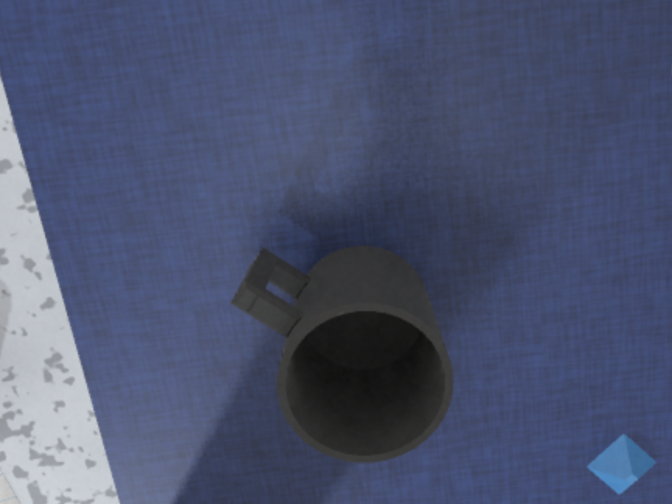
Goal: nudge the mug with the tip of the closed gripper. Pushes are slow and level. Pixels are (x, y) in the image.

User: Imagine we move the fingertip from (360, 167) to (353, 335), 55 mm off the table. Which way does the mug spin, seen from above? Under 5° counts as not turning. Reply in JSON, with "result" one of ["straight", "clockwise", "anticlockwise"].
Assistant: {"result": "straight"}
